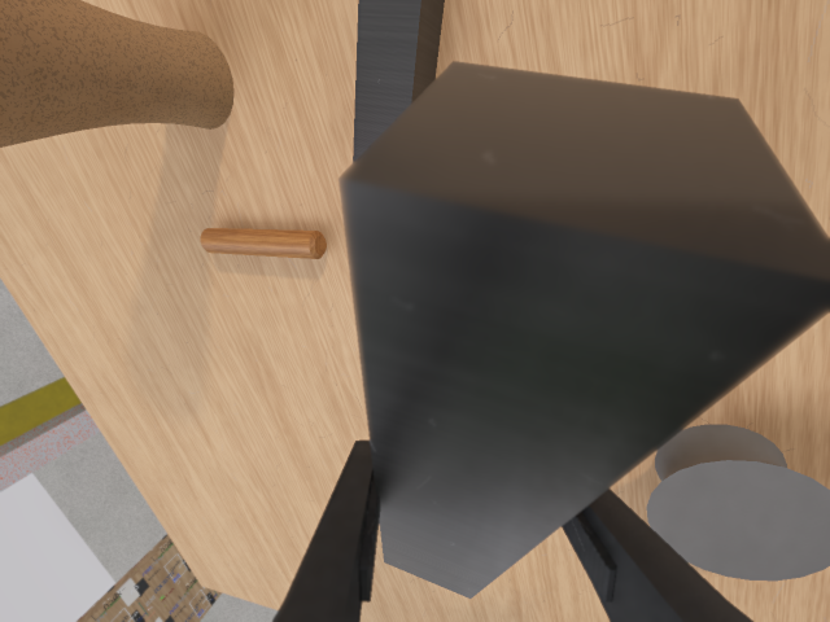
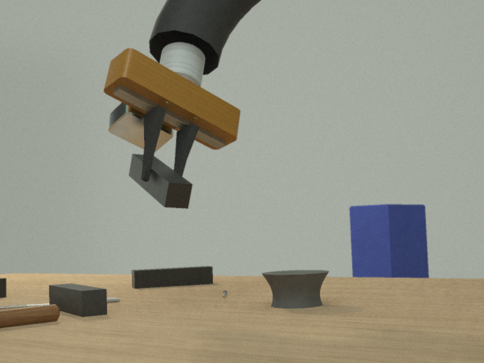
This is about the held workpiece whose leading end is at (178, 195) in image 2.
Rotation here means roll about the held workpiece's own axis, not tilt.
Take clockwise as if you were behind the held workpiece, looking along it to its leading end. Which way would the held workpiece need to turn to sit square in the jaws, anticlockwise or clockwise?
Anticlockwise
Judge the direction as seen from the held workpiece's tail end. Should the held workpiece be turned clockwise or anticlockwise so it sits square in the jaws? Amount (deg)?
Anticlockwise, 19°
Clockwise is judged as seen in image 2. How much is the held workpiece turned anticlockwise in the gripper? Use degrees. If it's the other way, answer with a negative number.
+19
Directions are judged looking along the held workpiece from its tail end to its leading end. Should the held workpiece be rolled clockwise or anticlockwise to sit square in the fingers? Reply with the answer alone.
Anticlockwise
